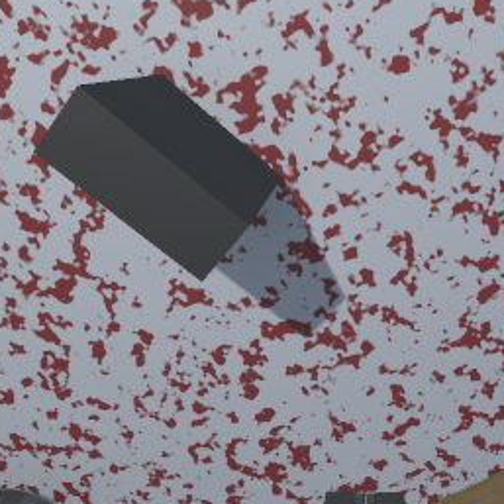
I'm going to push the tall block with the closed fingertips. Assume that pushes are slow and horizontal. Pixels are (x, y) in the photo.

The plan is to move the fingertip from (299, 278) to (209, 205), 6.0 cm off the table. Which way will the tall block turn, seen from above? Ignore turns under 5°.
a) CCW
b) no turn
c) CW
b
